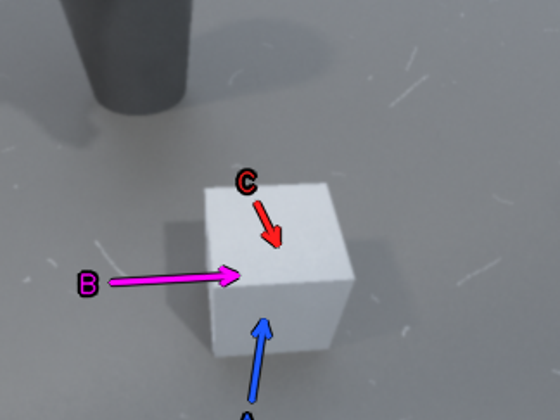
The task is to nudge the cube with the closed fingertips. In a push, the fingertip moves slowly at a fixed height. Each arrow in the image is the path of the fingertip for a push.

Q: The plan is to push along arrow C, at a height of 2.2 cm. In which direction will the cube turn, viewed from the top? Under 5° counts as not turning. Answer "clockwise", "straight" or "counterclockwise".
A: clockwise
